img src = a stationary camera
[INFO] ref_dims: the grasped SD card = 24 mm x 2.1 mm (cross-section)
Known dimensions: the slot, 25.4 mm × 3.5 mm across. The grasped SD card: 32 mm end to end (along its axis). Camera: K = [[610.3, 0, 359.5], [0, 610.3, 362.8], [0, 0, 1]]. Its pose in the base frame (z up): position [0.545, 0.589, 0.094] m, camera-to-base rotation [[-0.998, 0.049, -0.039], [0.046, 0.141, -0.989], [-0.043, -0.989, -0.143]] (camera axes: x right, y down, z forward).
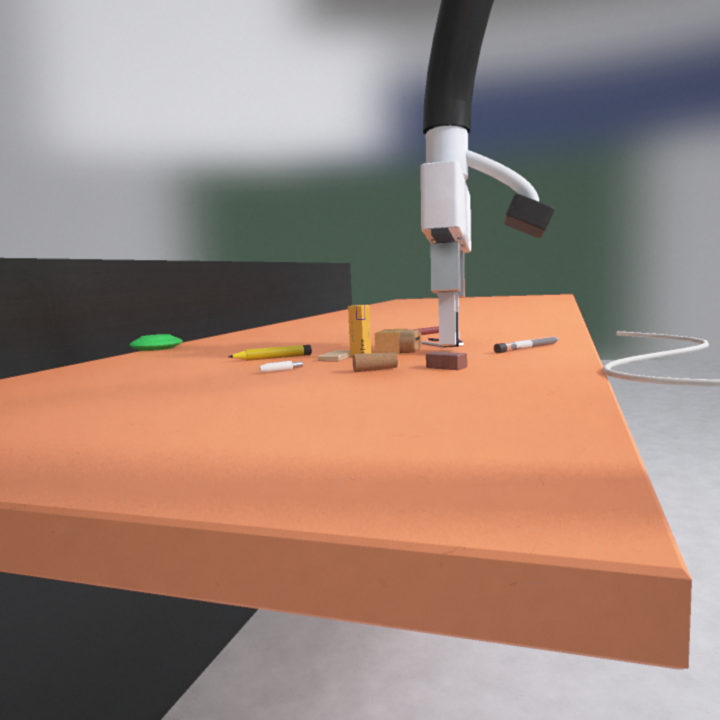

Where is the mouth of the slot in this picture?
[417, 338]
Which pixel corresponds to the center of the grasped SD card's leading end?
[430, 339]
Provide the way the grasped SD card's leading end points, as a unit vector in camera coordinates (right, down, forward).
[-0.95, -0.06, 0.30]
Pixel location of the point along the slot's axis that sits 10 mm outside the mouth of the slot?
[426, 338]
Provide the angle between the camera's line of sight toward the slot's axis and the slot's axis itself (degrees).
80°
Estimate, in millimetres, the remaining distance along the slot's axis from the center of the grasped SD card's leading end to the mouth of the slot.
15.0 mm
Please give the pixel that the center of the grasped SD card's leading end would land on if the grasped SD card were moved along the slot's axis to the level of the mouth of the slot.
[415, 339]
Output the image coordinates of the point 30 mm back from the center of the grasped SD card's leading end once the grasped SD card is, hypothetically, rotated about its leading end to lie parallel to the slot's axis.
[459, 339]
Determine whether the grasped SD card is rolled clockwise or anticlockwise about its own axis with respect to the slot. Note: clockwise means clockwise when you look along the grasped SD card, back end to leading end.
Clockwise
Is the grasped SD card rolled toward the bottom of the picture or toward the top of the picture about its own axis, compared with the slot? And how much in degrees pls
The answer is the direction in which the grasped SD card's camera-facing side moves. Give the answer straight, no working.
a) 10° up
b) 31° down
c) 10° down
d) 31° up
a
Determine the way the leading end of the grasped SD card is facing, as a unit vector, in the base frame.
[0.94, -0.35, 0.06]
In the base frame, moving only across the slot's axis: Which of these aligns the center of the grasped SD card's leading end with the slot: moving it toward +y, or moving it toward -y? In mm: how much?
Can't tell exactly from this view: somewhere between 27.0 mm -y and 5.0 mm -y. A closer look or another angle would help.
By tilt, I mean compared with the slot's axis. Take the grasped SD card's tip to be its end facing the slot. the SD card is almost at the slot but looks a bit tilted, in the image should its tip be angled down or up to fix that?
its tip should be angled down.
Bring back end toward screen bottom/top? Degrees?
Toward screen top, 4°
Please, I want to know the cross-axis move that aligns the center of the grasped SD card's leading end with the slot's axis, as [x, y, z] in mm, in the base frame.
[-3.3, -10.1, -0.1]
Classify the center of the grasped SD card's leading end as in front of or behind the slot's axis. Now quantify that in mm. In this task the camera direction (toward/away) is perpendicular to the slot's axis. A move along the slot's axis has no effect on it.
Unclear from this view: somewhere between 23.0 mm in front and 1.0 mm behind. A closer look or another angle would help.
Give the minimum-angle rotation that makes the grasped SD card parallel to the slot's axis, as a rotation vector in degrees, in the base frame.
[1, 3, 2]
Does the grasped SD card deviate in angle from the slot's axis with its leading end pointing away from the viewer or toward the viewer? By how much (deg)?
Away, 2°
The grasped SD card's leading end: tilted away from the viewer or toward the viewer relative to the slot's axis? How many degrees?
Away, 2°
